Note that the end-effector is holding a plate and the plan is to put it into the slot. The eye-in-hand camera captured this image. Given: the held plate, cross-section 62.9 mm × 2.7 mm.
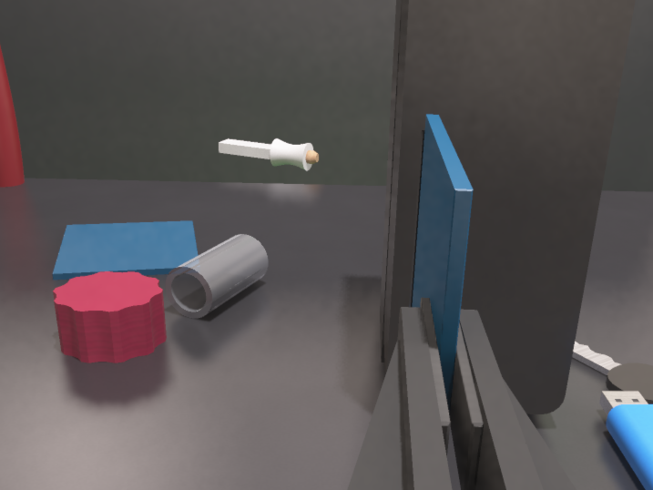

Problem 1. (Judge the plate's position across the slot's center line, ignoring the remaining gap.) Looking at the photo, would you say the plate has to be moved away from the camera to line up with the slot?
Yes

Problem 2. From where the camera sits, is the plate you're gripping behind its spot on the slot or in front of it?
In front
